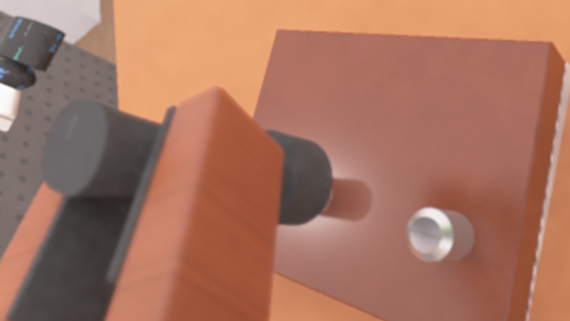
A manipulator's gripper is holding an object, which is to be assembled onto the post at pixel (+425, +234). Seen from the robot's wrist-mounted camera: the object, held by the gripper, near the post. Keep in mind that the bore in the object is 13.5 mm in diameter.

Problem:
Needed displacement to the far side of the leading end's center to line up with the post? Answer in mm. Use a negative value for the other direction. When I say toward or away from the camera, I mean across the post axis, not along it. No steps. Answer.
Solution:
-21.5
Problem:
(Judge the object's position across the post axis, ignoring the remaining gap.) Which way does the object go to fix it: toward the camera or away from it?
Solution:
Toward the camera, 21.5 mm.
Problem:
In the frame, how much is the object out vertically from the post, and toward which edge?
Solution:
8.9 mm, toward the top edge
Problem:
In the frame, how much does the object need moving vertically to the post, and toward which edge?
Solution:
8.9 mm, toward the bottom edge
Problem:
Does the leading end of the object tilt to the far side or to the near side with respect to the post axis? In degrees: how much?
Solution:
0°
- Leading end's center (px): [298, 181]
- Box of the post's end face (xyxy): [409, 216, 441, 252]
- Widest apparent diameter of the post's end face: 37 px
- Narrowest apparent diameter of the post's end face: 32 px
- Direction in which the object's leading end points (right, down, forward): [0.53, 0.28, 0.80]
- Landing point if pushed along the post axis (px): [355, 190]
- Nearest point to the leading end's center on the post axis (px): [374, 232]
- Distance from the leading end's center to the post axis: 23.2 mm
